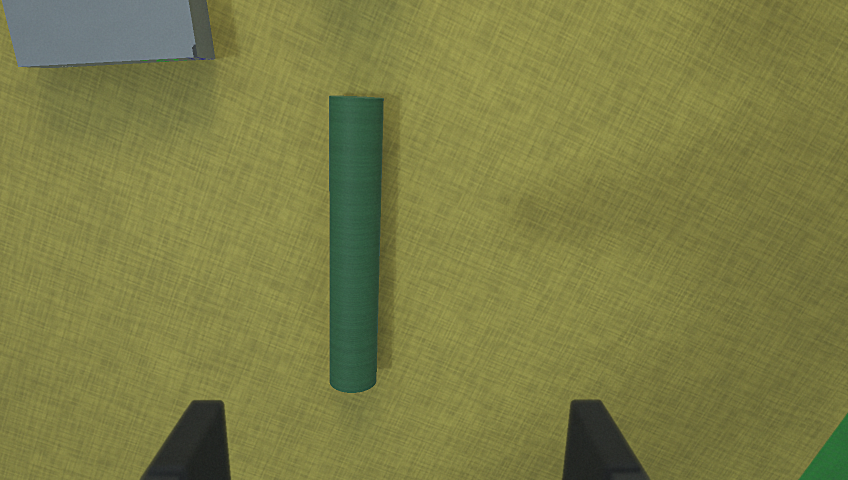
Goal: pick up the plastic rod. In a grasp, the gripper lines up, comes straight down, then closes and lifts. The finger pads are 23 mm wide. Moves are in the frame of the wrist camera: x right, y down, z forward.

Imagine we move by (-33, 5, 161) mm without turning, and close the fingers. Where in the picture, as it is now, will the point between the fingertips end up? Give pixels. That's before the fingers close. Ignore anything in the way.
(347, 336)

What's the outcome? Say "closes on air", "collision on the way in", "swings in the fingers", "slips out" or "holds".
holds
